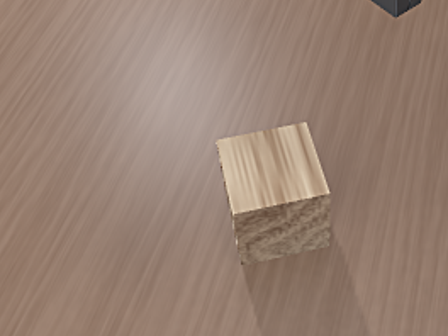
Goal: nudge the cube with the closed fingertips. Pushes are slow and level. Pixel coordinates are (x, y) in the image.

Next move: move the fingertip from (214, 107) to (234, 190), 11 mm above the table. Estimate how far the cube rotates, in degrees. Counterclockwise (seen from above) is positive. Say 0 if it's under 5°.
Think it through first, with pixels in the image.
In the image, it goes mostly down.
The center of mass is at (273, 194). Projected to the push's height, it's at (274, 204).
The push's line passes left of the center of mass.
Pushing down, left of the center of mass, turns it counterclockwise.
Answer: 27
